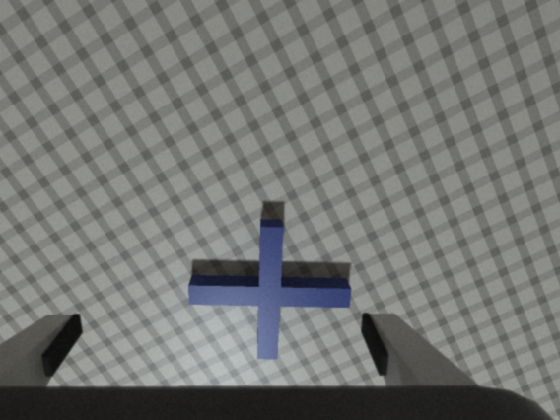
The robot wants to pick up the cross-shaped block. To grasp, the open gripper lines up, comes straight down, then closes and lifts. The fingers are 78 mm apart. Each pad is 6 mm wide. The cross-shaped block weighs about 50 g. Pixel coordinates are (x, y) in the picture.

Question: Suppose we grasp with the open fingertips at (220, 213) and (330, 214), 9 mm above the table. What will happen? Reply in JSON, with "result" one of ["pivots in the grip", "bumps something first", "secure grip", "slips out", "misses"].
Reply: {"result": "misses"}
